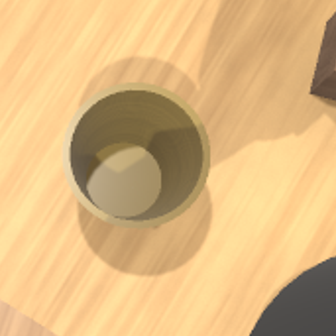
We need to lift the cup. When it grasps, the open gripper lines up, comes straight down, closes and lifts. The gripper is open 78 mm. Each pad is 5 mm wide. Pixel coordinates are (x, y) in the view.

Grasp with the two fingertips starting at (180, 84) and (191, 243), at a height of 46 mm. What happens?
It slips out as the fingers close.
